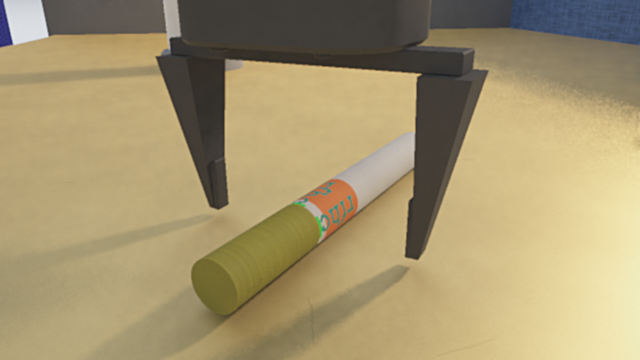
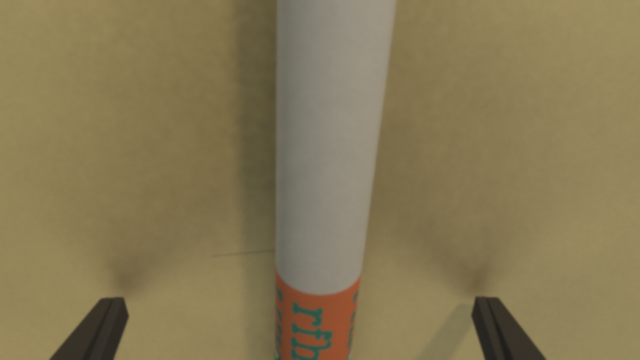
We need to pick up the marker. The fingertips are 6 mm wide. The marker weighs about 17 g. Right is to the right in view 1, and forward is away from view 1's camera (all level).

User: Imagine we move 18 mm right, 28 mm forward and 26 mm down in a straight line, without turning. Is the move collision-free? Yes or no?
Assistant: No
